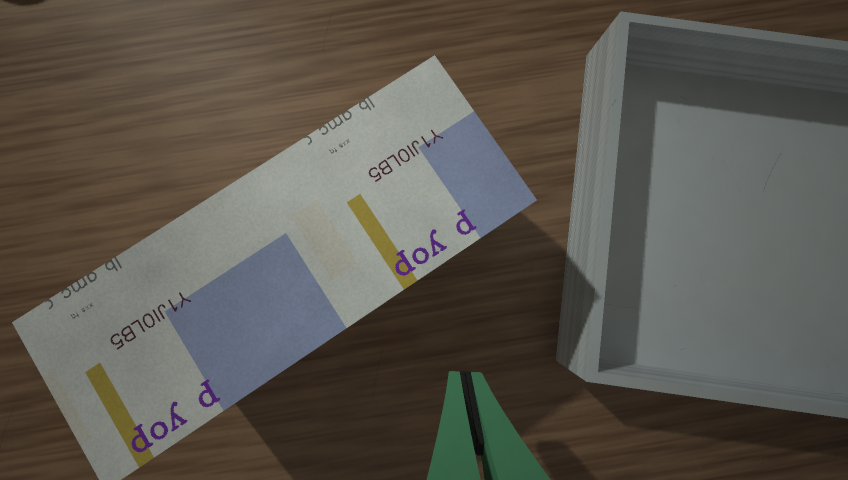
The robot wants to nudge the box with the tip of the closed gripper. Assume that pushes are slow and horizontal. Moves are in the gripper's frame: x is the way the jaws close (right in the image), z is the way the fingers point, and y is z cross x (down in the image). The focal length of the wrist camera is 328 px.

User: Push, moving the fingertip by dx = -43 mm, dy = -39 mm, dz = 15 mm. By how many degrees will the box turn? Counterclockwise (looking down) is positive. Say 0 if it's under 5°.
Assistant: 13
